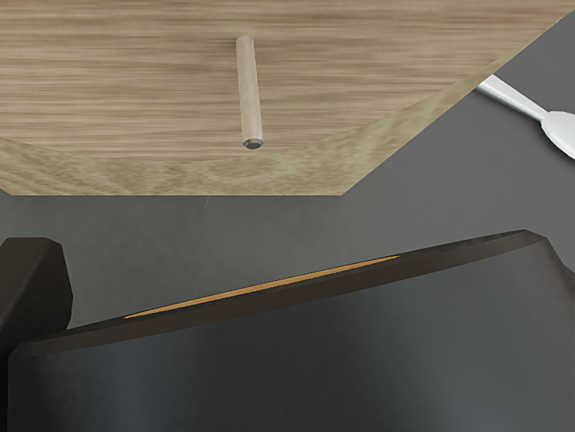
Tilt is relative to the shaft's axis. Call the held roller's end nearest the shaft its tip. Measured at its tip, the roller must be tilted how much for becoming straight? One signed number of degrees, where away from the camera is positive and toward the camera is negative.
+4.6°
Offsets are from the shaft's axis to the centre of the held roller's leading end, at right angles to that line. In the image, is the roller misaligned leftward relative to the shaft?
Yes
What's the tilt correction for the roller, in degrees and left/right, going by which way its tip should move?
11.1° right
